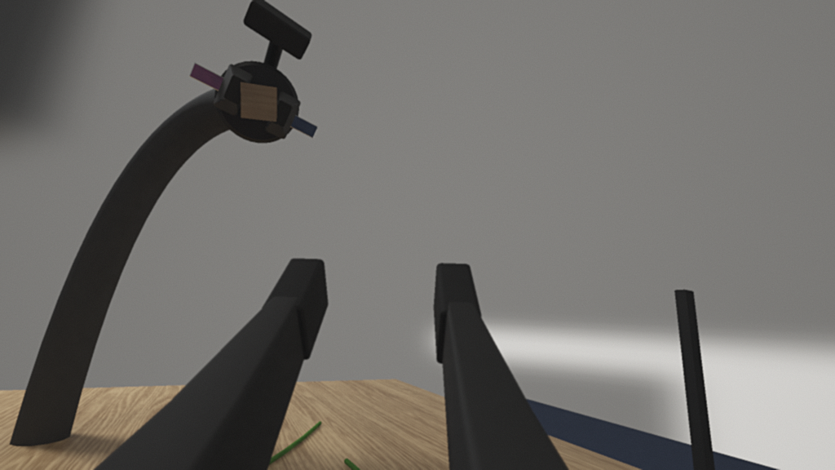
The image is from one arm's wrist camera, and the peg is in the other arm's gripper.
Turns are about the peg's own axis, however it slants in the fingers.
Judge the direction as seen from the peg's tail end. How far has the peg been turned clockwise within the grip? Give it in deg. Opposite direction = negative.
21.4
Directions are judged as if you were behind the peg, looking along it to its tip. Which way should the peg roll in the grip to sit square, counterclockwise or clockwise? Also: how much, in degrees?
21.4 degrees counterclockwise
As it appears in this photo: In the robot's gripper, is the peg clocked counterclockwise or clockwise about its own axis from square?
Counterclockwise
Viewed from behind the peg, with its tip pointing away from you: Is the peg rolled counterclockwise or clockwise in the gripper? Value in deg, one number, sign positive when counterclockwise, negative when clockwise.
-21.4
